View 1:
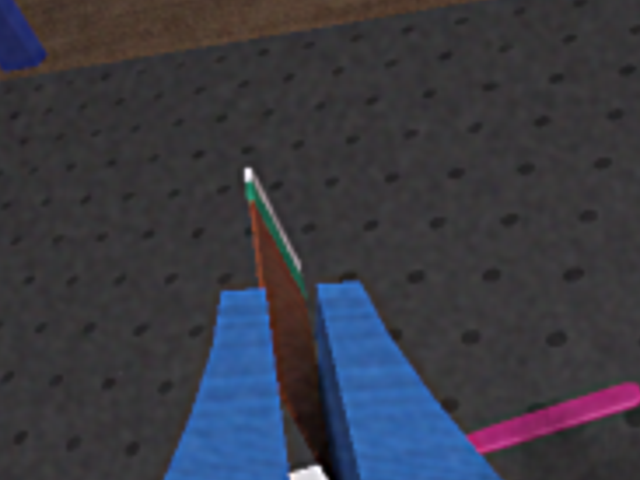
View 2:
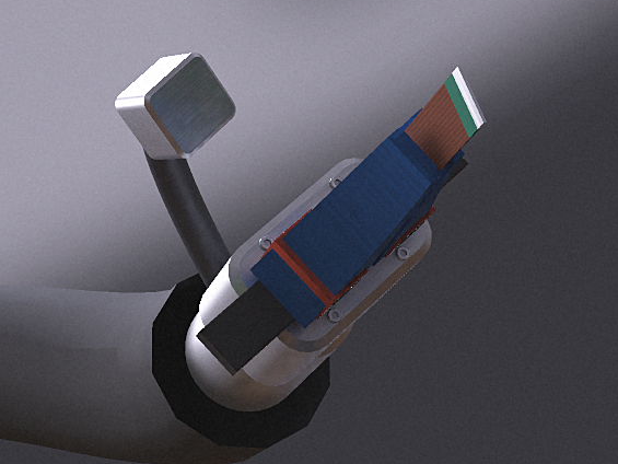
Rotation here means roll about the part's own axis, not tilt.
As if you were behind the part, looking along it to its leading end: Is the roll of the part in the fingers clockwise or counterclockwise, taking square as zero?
Counterclockwise
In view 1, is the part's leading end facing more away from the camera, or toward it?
Away
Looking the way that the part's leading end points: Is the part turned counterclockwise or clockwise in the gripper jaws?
Counterclockwise
